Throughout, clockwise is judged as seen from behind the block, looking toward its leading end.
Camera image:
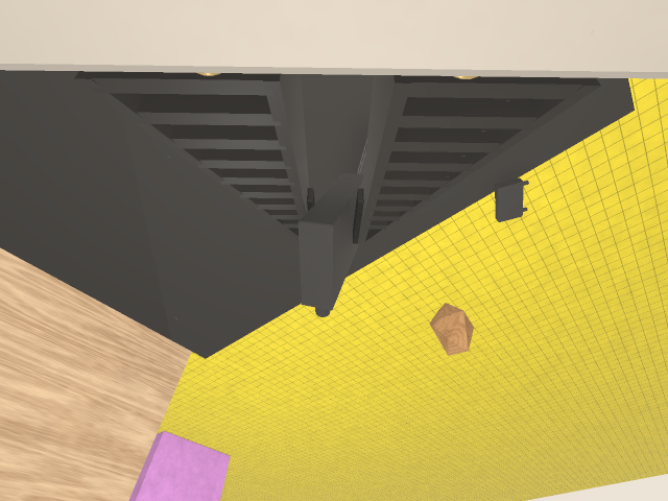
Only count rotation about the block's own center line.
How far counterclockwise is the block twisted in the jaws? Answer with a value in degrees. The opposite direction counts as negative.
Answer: -14
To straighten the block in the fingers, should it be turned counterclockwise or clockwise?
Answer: Counterclockwise
